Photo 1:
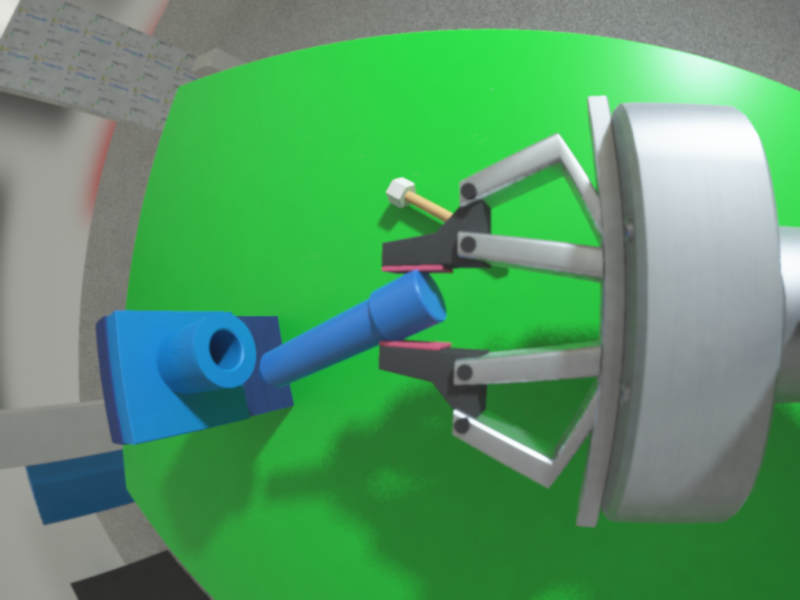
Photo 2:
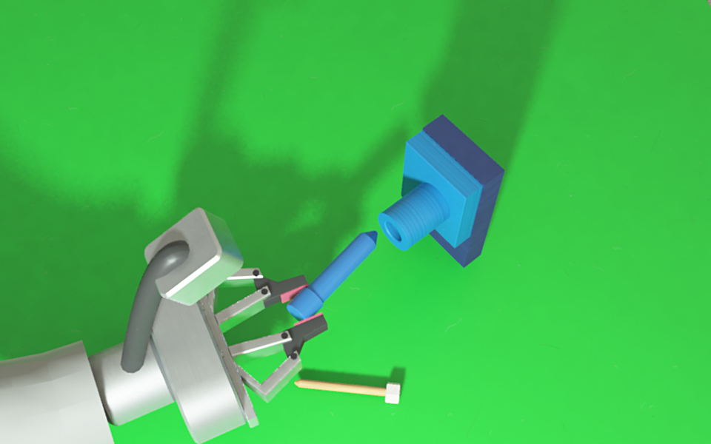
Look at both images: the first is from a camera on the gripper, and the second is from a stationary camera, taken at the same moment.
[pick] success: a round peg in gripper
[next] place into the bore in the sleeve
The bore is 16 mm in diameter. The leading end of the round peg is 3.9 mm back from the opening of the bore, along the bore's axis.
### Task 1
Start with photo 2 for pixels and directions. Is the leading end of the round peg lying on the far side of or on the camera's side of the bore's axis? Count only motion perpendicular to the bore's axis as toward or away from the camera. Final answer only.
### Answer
far side

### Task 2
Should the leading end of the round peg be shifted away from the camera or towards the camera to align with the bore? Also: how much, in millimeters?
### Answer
towards, 16.3 mm

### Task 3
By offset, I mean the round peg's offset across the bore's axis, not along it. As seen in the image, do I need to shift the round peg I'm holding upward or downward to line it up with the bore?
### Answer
downward

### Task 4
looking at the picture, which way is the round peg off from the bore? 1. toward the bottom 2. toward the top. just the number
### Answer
2

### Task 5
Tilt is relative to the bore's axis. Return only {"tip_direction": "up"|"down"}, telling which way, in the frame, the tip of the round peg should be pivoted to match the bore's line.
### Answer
{"tip_direction": "down"}

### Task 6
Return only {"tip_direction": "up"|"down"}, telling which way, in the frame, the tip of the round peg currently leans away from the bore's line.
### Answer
{"tip_direction": "up"}

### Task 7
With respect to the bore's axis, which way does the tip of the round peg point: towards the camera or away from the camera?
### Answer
away

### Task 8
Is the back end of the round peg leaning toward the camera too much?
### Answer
Yes
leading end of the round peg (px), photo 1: (261, 375)
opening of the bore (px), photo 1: (226, 349)
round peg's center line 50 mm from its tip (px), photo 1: (352, 332)
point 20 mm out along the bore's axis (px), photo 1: (257, 340)
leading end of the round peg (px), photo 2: (375, 232)
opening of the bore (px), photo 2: (393, 231)
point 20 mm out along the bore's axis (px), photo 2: (370, 248)
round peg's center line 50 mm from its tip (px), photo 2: (327, 282)
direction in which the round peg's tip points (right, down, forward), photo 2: [0.65, -0.66, 0.38]
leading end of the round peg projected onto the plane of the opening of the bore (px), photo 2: (380, 229)
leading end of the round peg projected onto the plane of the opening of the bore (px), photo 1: (256, 376)
